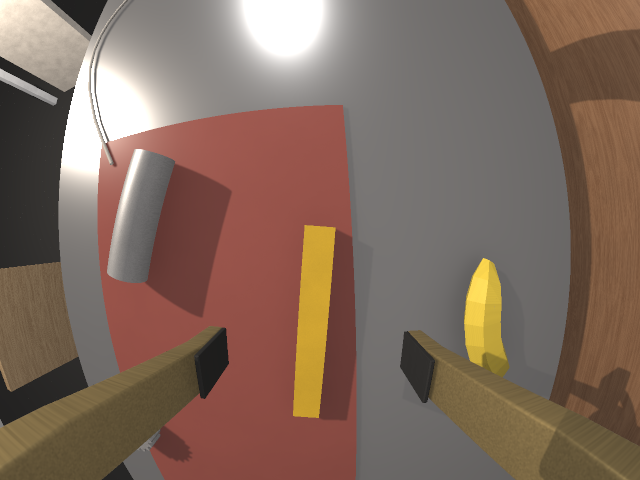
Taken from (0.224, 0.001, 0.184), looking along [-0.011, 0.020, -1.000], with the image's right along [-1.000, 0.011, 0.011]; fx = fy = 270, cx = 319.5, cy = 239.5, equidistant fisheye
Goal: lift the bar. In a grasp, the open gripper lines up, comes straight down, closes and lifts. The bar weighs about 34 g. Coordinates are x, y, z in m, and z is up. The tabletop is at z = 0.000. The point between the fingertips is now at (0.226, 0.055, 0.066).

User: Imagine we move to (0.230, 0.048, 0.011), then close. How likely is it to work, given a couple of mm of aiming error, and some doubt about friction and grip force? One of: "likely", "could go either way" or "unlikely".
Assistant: could go either way

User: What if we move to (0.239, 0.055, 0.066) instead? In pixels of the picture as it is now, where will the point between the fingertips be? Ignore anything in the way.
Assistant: (285, 351)

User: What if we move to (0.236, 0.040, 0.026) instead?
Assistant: (297, 300)

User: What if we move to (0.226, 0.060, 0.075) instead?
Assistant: (314, 368)

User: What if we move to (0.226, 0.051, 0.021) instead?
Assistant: (315, 314)

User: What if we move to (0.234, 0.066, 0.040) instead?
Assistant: (300, 349)

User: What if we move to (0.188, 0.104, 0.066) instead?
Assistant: (384, 424)

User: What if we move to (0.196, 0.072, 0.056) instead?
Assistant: (372, 368)
